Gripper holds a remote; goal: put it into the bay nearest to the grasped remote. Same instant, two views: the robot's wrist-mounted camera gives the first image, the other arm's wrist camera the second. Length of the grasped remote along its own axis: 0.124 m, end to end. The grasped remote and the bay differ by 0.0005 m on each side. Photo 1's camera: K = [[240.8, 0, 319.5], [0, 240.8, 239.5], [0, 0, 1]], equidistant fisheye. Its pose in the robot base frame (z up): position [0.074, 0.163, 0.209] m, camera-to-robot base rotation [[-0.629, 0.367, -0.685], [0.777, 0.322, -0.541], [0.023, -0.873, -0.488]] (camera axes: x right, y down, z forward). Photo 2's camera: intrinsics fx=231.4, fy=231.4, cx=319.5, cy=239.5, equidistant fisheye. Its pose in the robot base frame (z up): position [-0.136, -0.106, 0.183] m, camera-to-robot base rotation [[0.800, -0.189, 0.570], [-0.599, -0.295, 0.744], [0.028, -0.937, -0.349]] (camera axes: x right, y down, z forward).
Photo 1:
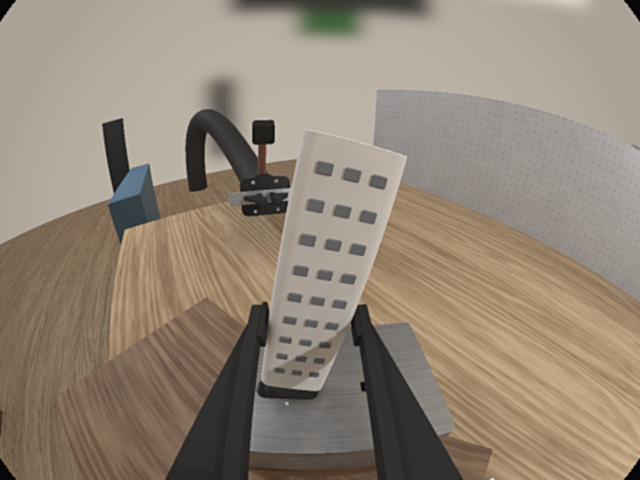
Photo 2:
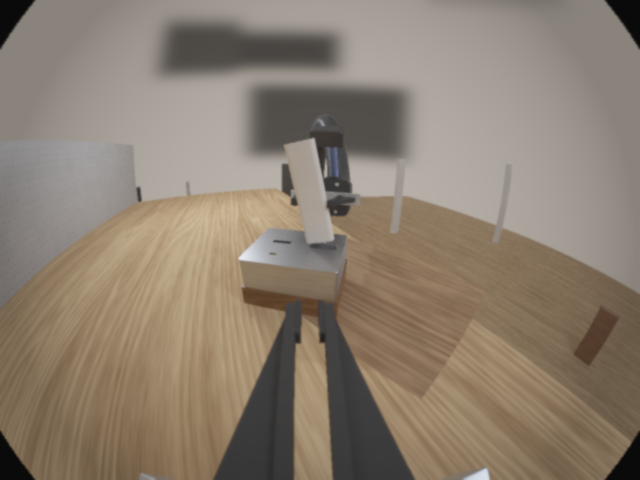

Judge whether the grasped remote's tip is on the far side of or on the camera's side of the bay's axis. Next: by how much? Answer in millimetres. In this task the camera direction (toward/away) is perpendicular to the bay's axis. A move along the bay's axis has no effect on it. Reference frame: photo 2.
0 mm

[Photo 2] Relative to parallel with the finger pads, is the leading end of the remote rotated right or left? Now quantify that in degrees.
right, 12 deg

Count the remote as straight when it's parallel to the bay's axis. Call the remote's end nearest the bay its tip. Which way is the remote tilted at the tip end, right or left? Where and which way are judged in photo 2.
Right

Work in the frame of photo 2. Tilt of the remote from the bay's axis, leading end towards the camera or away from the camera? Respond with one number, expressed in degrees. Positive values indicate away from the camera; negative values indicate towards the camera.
-2

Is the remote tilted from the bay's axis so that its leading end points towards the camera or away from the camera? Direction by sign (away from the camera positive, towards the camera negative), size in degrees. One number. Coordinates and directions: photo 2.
-2
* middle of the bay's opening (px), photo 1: (287, 389)
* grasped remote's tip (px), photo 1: (292, 380)
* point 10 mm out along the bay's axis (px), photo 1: (286, 380)
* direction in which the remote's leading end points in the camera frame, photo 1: [-0.22, 0.90, 0.38]
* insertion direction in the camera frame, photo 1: [-0.02, 0.92, 0.40]
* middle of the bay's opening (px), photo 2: (323, 246)
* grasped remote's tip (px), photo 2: (320, 240)
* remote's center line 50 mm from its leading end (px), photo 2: (312, 202)
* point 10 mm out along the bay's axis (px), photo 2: (323, 239)
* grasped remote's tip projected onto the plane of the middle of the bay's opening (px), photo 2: (320, 246)
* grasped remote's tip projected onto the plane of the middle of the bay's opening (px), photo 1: (293, 387)

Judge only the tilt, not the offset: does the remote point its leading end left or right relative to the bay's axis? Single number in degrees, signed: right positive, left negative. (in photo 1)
-12

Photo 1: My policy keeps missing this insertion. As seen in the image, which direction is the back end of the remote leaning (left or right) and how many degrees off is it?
Right, 12 degrees
